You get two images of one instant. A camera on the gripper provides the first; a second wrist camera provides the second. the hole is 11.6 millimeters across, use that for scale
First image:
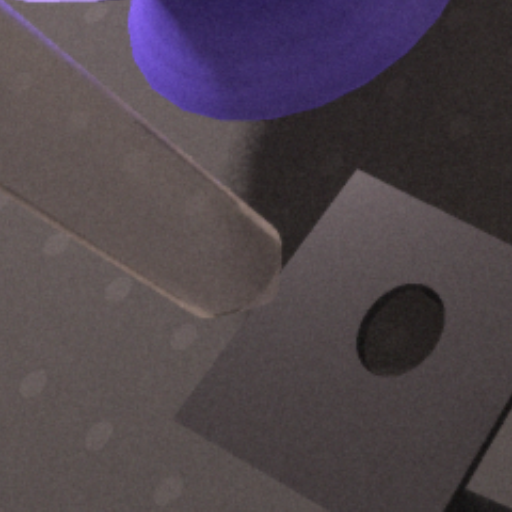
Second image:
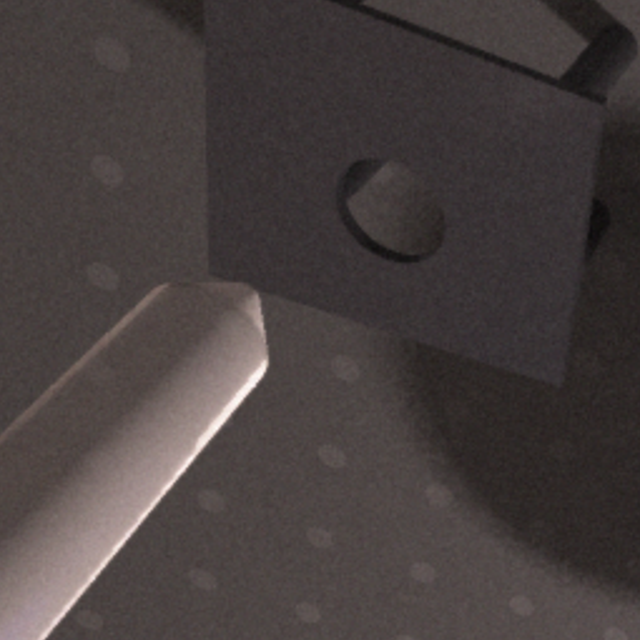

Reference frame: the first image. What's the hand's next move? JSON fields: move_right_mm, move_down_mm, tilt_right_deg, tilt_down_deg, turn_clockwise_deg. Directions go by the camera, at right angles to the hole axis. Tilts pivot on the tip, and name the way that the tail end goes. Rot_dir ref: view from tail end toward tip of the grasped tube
{"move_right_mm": -0.1, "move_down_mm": -4.5, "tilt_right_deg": -1, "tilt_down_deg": 2, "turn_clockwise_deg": 0}
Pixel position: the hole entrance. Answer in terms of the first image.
[400, 329]
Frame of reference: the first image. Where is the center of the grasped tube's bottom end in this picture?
[266, 292]
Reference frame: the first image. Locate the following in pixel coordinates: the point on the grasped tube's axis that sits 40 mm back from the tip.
[70, 150]
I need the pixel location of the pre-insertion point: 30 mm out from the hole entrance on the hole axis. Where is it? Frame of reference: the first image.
[309, 268]
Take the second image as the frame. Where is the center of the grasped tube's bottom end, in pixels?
[244, 295]
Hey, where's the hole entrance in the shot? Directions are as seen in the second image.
[390, 212]
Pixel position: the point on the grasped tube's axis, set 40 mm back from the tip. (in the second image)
[30, 525]
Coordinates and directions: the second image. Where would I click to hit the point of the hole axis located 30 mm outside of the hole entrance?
[294, 311]
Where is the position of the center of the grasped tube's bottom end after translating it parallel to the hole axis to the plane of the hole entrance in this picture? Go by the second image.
[376, 170]
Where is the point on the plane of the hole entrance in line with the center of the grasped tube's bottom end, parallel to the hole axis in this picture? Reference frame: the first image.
[391, 365]
